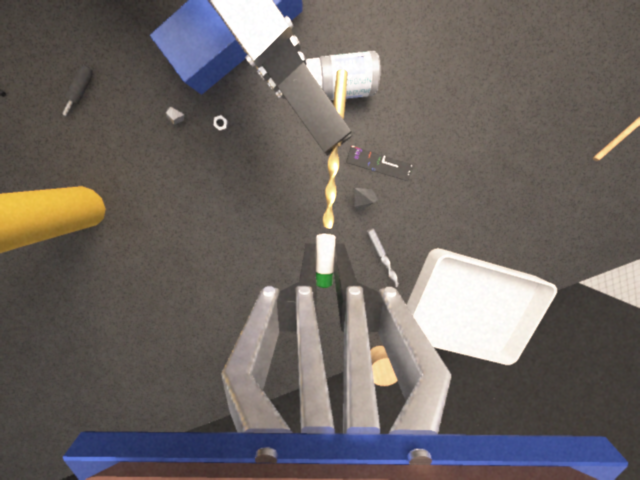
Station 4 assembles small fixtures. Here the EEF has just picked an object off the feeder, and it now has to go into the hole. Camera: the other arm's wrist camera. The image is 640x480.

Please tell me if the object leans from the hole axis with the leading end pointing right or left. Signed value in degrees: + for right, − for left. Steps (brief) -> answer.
Leading end at (327, 227)
50 mm back along its center line: (336, 136)
If it were straight, that would be at (331, 135)
The difference has a component of 4.2 px right
At about 1.85 px/mm, that's 4.2 / 1.85 = 2.3 mm
Its rear end leans asin(2.3 / 50) = 3° that way, so its leading end points left
So: -3
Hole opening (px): (326, 235)
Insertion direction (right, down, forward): [-0.03, 0.98, 0.21]
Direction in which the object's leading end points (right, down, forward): [-0.08, 0.97, 0.22]
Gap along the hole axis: 5.3 mm
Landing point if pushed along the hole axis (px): (327, 235)
